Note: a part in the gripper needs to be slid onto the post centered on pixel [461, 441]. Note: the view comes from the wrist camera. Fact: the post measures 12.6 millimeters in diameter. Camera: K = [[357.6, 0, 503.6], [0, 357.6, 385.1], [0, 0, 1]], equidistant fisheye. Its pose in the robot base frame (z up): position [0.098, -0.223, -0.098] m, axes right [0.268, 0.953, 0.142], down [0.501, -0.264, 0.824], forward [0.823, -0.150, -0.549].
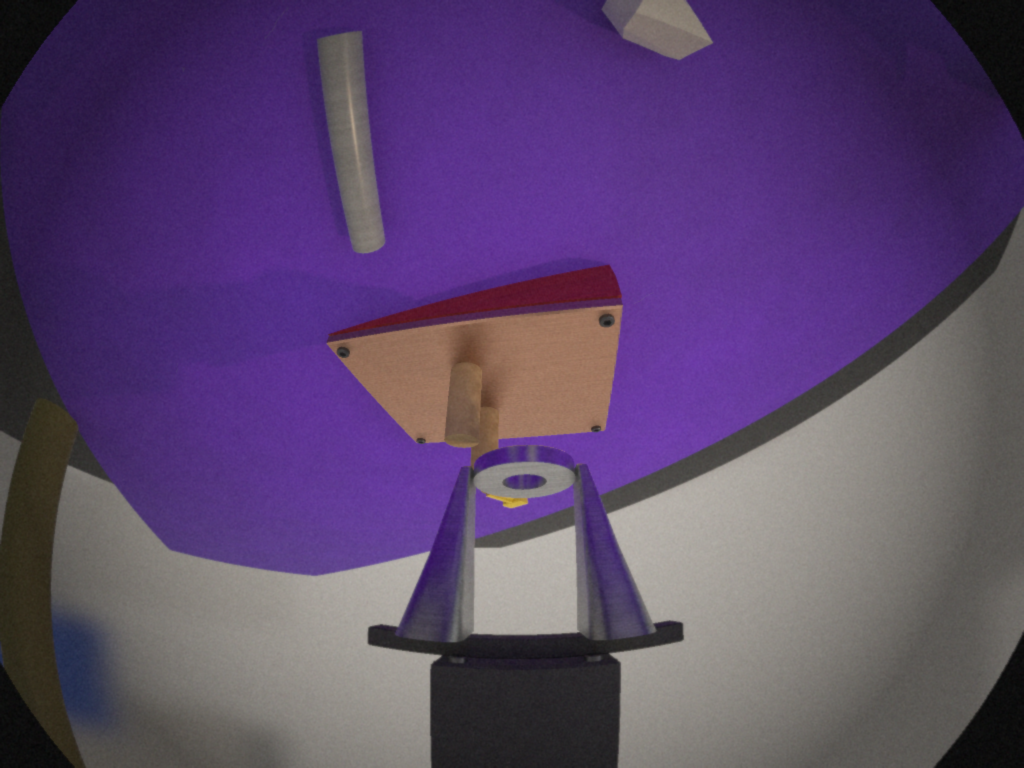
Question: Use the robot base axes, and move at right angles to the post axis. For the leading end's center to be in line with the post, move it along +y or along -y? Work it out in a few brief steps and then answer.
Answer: Move right ≈ -21.1 mm, along [0.31, 0.94, 0.15]
Move farther from the camera ≈ 12.3 mm, along [0.95, -0.31, -0.03]
y: -21.1 × 0.94 + 12.3 × -0.31 = -23.6 mm
So: -y

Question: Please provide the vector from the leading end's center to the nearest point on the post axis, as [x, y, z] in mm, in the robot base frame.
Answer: [5.2, -23.6, -3.5]

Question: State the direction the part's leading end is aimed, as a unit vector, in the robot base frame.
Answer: [0.08, 0.12, -0.99]

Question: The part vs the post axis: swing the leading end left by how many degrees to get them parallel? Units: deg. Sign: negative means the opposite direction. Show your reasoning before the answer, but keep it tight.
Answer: Leading end at (524,466)
10 mm back along its center line: (524,496)
If it were straight, that would be at (524,497)
The difference has a component of 0.2 px right
At about 3.3 px/mm, that's 0.2 / 3.3 = 0.1 mm
Its rear end leans asin(0.1 / 10) = 1° that way, so its leading end points left
So: -1

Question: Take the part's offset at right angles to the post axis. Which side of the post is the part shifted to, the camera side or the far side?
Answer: The camera side, 12.3 mm.

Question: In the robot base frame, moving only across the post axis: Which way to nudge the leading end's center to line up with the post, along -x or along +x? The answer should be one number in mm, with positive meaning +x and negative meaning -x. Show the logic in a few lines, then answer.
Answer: Move right ≈ -21.1 mm, along [0.31, 0.94, 0.15]
Move farther from the camera ≈ 12.3 mm, along [0.95, -0.31, -0.03]
x: -21.1 × 0.31 + 12.3 × 0.95 = 5.1 mm
So: +5.1

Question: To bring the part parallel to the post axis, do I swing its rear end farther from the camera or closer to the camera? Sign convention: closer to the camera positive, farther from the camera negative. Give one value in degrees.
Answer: -4

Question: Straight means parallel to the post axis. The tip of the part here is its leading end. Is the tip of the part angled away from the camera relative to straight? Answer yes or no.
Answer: yes

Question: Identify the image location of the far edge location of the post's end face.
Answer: (462,447)

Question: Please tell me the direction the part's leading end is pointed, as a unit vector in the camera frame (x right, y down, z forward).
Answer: [0.00, -0.81, 0.59]

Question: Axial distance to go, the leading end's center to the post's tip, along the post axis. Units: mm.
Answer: 13.4 mm

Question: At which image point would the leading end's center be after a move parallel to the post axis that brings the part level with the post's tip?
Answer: (523,428)

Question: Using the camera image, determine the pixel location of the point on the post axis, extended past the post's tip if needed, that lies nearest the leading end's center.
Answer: (459,476)
